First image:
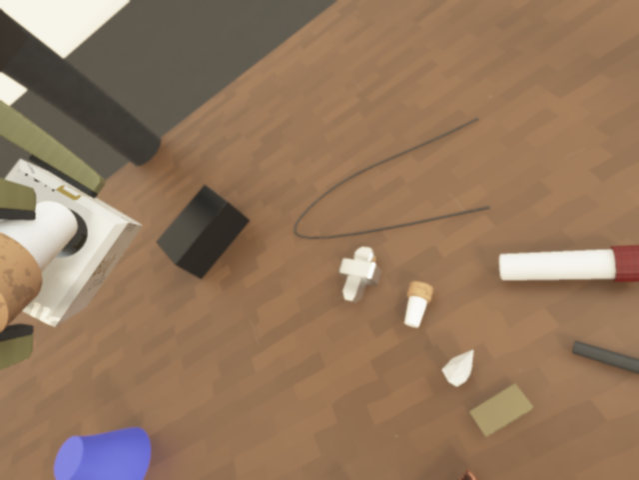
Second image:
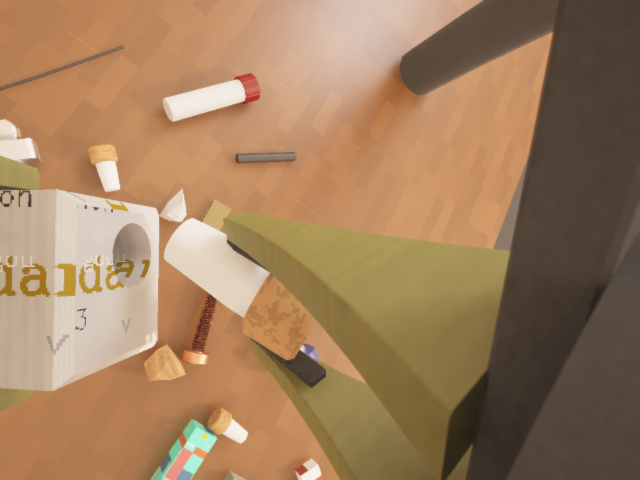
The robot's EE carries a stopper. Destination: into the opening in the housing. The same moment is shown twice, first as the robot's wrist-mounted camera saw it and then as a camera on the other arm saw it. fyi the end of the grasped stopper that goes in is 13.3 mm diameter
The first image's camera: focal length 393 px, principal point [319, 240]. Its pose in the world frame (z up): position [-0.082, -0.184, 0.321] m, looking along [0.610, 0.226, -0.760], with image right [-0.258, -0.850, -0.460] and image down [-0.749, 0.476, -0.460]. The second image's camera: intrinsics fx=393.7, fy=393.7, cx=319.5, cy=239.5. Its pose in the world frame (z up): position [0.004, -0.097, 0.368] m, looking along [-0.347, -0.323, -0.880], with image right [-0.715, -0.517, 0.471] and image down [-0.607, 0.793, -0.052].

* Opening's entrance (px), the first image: [59, 232]
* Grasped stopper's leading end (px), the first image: [54, 221]
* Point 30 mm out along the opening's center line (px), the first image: [8, 230]
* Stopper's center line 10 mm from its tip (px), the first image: [29, 240]
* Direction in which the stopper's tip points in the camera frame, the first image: [-0.04, -0.46, 0.89]
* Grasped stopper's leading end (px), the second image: [180, 239]
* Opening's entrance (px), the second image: [133, 254]
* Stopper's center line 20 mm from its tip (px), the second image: [260, 288]
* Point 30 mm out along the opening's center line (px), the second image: [268, 255]
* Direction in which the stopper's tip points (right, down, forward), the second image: [-0.86, -0.51, 0.07]
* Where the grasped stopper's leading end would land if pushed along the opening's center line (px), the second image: [134, 239]
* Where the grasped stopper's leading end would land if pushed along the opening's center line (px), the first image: [68, 223]
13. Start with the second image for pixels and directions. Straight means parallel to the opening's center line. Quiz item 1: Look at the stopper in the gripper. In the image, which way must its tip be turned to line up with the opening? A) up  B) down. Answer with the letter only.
B
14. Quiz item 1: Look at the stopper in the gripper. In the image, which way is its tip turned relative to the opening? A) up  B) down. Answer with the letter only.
A
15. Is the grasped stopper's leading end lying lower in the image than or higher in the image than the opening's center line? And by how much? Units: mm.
3 mm higher
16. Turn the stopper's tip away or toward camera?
away
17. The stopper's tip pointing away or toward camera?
toward
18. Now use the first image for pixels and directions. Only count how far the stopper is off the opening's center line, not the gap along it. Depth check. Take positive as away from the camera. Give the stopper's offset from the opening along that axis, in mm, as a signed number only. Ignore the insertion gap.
-2
